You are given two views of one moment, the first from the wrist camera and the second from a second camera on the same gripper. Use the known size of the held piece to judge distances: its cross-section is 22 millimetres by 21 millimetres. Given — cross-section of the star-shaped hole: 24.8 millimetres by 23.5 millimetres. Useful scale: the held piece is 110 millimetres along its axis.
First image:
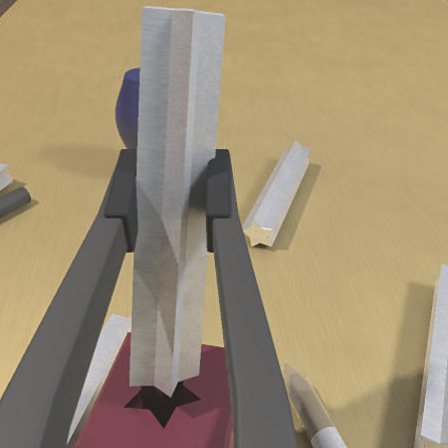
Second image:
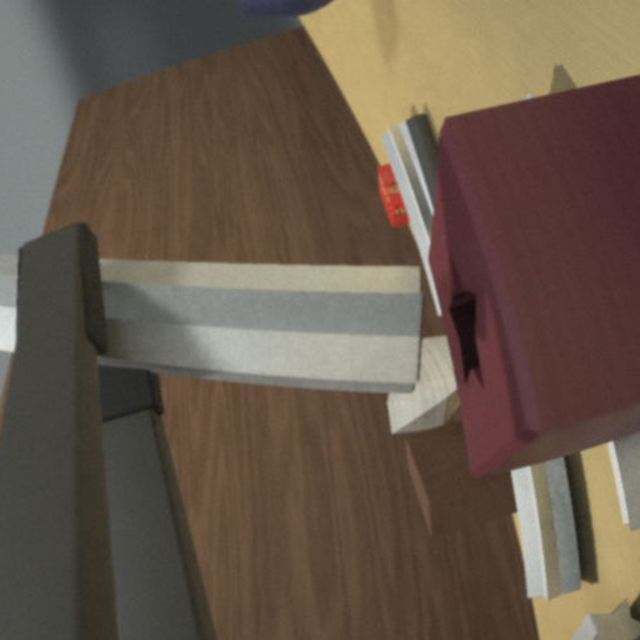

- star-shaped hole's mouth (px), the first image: (162, 392)
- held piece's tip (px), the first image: (162, 374)
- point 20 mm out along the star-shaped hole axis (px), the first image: (161, 348)
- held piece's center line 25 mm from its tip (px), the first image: (166, 303)
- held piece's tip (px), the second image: (420, 332)
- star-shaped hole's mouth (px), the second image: (464, 326)
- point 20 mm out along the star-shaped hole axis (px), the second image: (350, 349)
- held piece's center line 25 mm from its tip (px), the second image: (277, 327)
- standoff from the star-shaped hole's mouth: 8 mm
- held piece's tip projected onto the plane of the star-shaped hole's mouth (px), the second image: (464, 323)
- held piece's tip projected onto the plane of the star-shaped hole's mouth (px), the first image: (162, 391)

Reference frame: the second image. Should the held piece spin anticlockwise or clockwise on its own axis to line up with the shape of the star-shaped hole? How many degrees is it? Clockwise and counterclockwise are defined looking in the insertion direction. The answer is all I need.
10° clockwise

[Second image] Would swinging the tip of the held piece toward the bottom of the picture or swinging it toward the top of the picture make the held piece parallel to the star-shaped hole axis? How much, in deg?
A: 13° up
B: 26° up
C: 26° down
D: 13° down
A

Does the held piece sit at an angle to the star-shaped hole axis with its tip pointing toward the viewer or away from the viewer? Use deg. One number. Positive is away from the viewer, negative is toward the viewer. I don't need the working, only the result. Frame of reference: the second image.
-5
